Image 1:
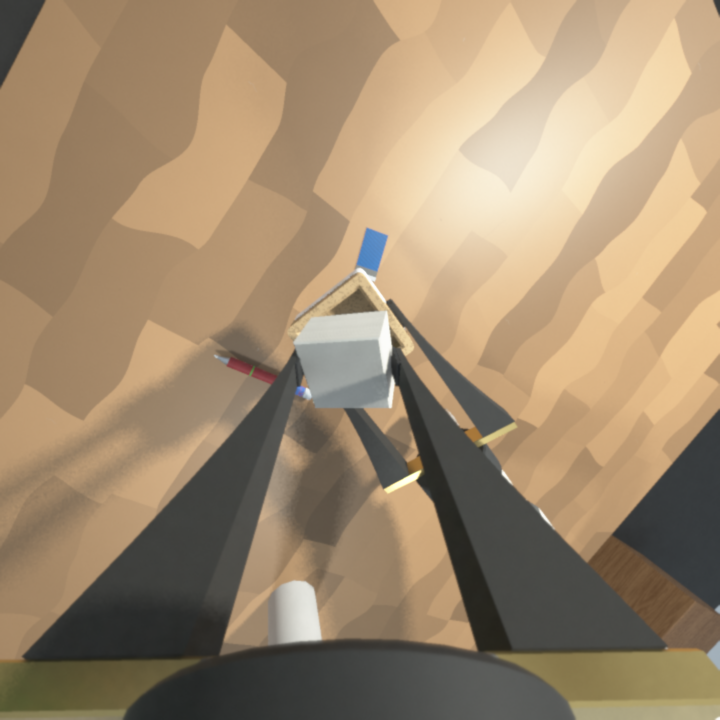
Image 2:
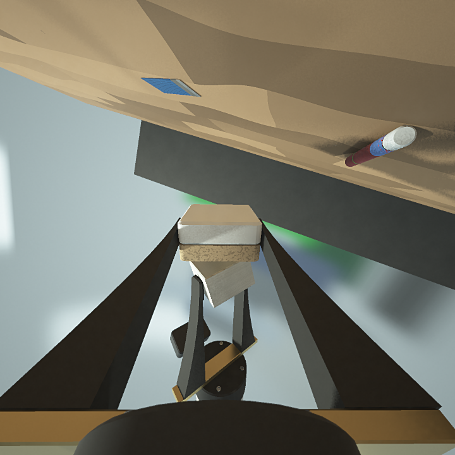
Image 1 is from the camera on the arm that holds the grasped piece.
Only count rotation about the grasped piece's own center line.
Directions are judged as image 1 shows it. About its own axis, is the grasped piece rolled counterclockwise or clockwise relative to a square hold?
Counterclockwise

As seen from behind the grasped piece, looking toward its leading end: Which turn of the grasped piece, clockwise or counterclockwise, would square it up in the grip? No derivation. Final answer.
Clockwise

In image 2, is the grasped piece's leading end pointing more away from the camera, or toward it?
Toward

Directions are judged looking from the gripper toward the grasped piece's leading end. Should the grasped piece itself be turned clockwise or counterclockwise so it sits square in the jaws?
Clockwise
